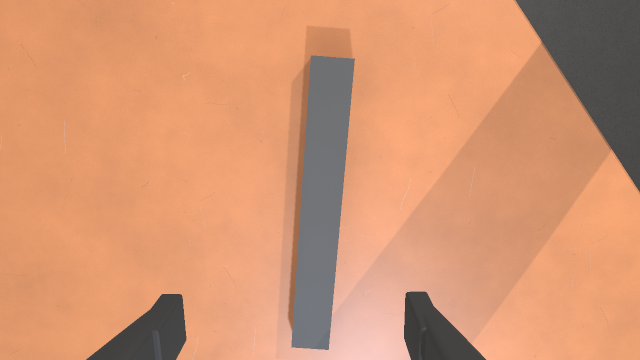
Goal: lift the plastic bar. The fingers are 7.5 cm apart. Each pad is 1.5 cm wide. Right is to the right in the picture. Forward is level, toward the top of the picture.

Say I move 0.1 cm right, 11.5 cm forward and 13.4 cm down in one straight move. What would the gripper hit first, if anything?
Nothing
